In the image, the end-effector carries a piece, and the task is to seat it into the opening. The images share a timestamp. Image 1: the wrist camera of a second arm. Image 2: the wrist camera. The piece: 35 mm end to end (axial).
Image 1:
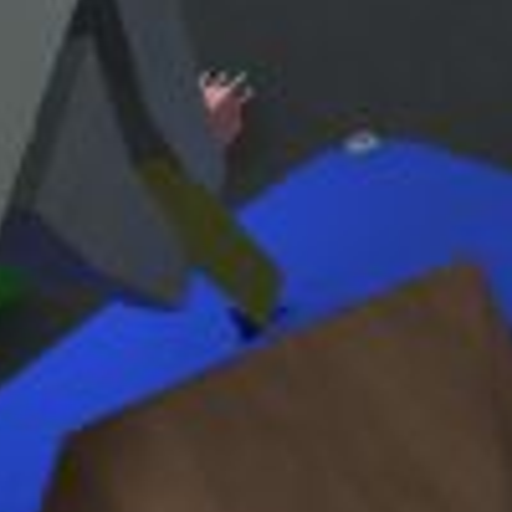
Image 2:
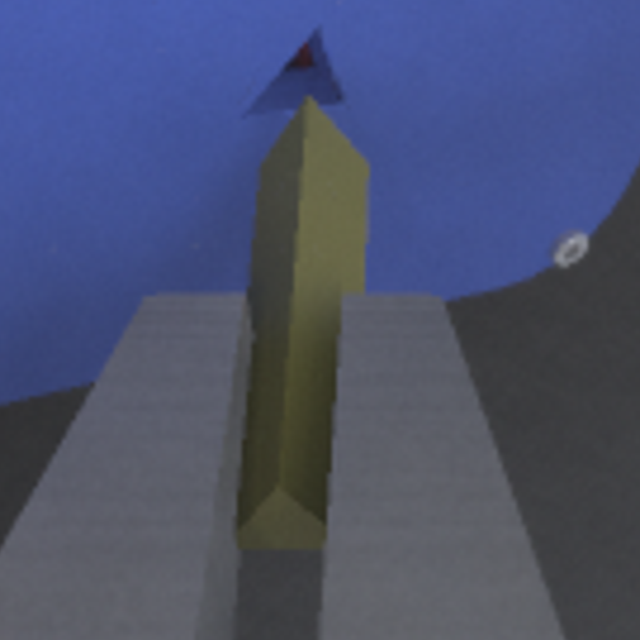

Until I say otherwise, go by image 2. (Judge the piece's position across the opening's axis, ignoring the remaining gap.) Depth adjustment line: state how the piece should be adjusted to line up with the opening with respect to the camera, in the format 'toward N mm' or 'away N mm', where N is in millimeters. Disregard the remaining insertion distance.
toward 1.5 mm
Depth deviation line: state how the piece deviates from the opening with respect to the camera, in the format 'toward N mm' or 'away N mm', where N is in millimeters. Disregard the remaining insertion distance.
away 1.5 mm
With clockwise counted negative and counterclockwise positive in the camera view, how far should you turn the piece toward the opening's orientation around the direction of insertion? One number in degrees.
-19°
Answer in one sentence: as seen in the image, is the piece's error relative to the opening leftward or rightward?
Its error is leftward.
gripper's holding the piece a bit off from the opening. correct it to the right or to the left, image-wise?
to the right
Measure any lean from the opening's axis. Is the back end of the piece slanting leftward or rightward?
It slants leftward.
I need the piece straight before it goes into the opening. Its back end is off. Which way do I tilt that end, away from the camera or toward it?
Away from the camera.
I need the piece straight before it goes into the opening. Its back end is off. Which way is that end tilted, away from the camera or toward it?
Toward the camera.
